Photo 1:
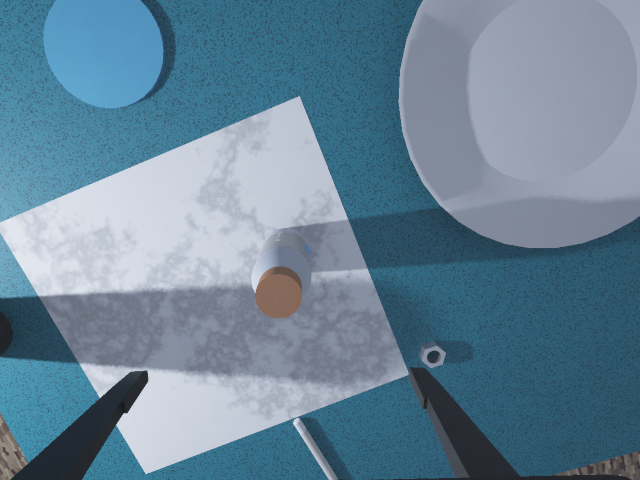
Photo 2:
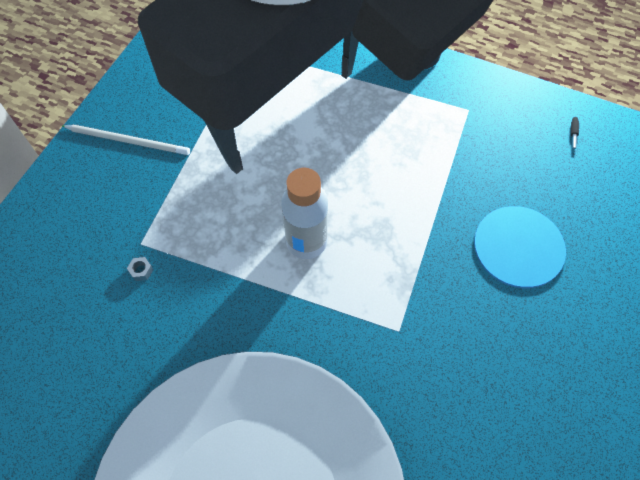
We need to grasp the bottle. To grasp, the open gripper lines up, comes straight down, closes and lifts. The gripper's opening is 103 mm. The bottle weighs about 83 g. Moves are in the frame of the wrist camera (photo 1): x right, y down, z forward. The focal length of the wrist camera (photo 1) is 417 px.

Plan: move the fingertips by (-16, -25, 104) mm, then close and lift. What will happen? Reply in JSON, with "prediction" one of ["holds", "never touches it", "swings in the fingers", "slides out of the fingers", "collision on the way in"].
{"prediction": "holds"}
